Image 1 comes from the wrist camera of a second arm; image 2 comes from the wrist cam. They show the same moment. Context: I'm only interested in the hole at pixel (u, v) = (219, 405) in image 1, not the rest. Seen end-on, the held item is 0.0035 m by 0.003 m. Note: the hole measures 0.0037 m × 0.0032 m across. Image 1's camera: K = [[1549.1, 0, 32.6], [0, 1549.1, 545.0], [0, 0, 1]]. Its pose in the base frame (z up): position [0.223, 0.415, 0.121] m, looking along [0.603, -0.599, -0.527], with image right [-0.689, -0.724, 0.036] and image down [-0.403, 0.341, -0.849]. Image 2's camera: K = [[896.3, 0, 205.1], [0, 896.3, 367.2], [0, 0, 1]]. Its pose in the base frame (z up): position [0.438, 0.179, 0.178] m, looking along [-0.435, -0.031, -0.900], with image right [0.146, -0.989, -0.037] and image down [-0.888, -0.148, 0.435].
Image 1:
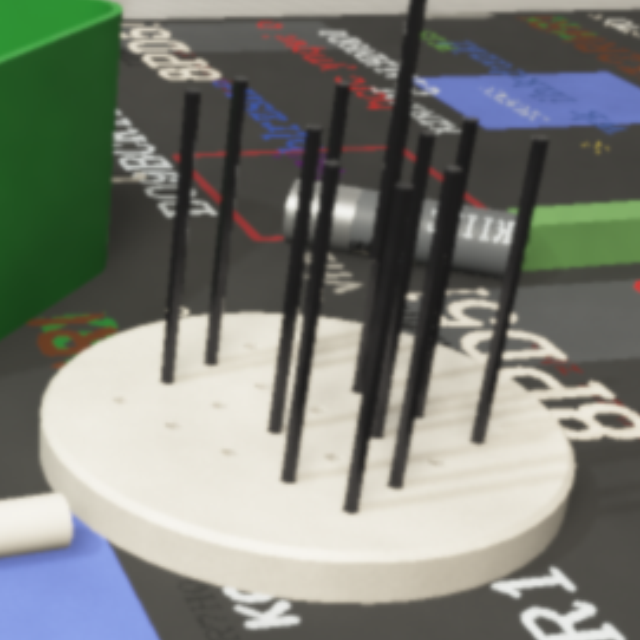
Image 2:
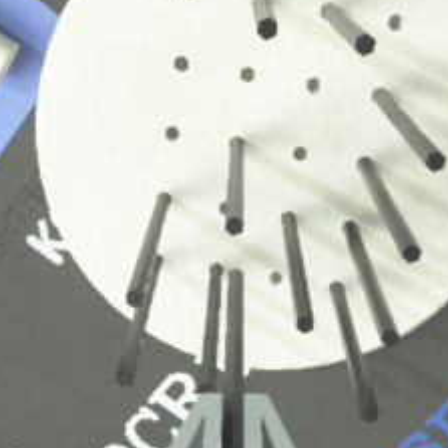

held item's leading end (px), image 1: (376, 259)
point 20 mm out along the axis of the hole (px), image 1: (228, 319)
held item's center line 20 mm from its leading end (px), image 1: (392, 157)
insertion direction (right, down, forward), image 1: [-0.04, 0.85, 0.53]
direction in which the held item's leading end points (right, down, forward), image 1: [-0.04, 0.85, 0.53]
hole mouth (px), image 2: (247, 74)
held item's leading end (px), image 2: (235, 275)
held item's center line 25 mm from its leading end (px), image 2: (234, 326)
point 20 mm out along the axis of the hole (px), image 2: (248, 88)
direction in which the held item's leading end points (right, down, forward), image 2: [0.04, -0.43, 0.90]
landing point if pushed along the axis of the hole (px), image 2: (237, 214)
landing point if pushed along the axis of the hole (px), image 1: (345, 454)
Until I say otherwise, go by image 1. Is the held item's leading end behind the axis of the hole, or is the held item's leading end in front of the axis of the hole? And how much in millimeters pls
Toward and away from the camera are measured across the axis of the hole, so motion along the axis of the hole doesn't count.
16 mm in front
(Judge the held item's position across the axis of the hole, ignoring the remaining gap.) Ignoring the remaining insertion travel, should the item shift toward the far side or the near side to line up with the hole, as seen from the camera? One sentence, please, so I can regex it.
It should shift toward the far side.
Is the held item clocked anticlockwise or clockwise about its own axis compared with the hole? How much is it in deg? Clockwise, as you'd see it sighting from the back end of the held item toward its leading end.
Unclear from this view: somewhere between 14° clockwise and 16° anticlockwise. A closer look or another angle would help.
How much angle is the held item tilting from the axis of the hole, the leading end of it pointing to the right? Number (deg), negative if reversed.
0
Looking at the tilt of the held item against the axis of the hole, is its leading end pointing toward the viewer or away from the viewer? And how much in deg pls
0°
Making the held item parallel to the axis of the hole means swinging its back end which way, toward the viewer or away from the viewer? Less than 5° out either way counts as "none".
none
